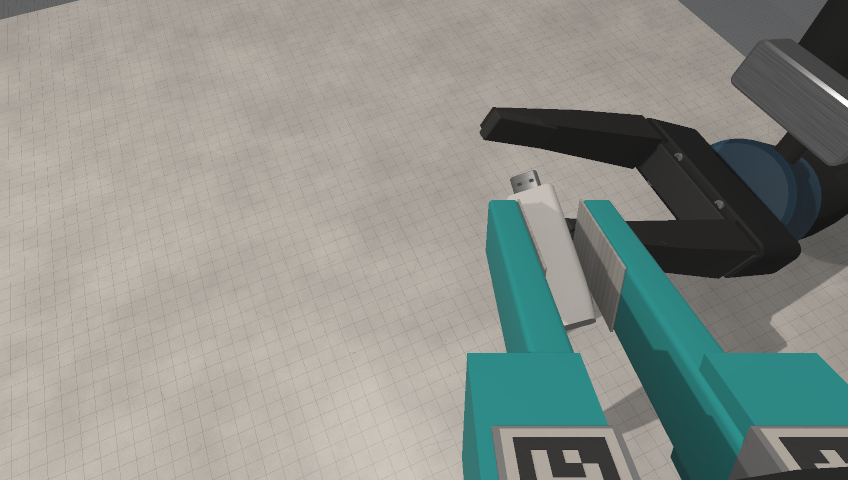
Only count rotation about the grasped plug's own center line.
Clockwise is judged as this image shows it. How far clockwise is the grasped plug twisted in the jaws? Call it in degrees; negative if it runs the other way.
-19
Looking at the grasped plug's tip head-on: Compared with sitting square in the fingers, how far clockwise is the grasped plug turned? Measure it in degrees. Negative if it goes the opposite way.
19
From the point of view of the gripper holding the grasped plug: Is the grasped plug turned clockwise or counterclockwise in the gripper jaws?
counterclockwise
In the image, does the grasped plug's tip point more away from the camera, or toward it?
away
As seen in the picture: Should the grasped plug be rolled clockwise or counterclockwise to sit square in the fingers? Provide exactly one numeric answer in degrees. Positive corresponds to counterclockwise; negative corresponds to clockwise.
-19
